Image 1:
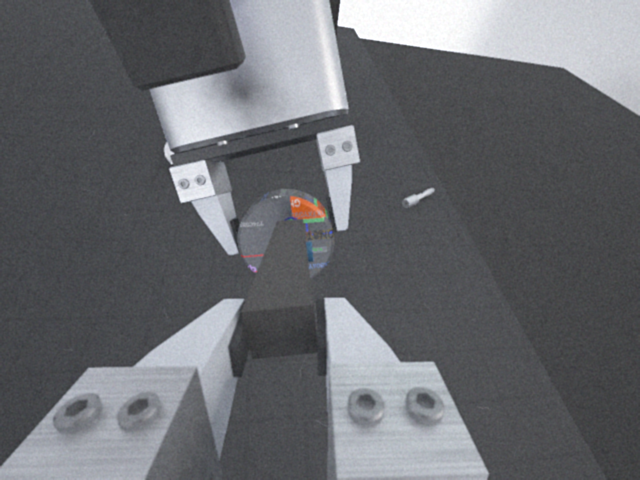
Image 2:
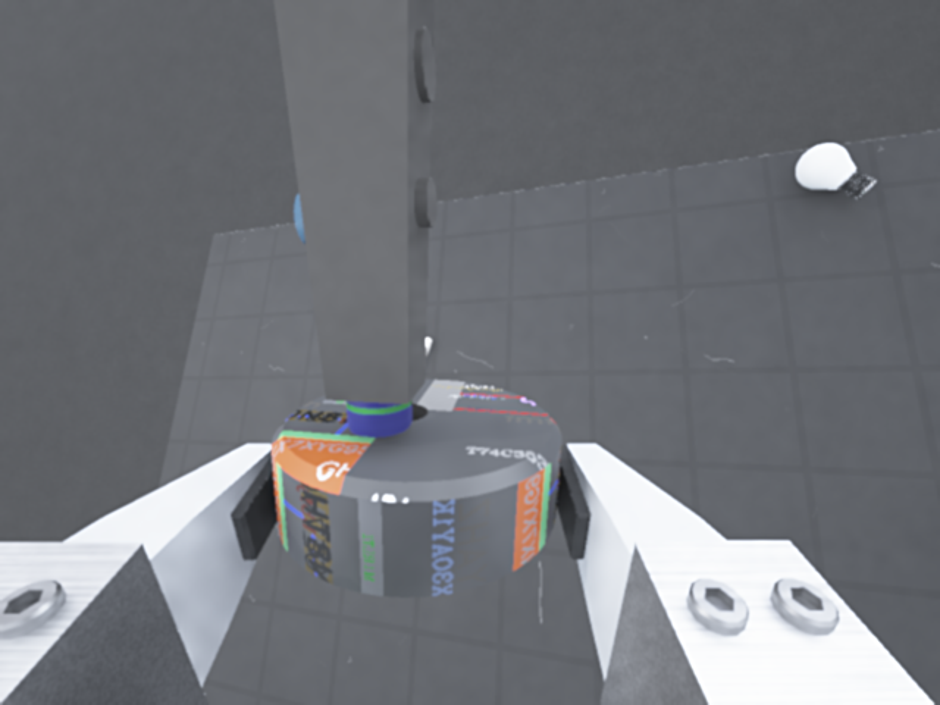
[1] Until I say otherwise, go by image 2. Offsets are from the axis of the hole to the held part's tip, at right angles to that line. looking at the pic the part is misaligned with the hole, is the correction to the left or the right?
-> to the right

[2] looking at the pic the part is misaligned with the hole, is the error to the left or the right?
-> to the left

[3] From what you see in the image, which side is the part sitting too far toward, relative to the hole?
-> The left

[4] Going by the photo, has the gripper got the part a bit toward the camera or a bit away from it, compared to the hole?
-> A bit toward the camera, 11.0 mm.

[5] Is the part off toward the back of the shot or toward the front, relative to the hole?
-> Toward the front

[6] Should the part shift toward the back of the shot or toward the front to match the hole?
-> Toward the back
